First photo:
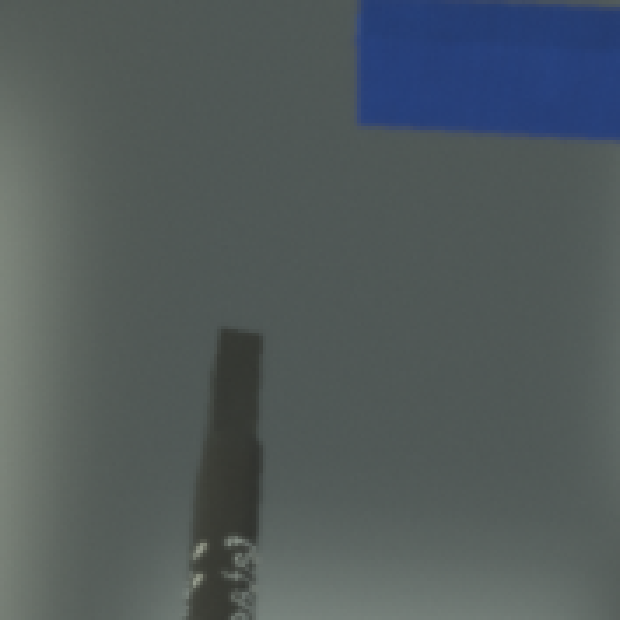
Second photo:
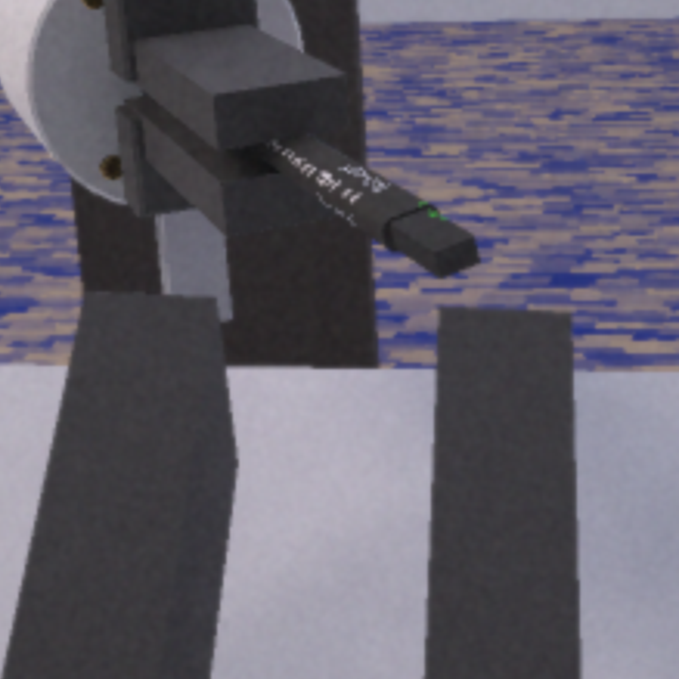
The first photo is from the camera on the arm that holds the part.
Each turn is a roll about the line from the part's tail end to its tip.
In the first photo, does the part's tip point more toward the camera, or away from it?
away
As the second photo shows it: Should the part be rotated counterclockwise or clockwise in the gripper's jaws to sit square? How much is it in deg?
clockwise, 10°
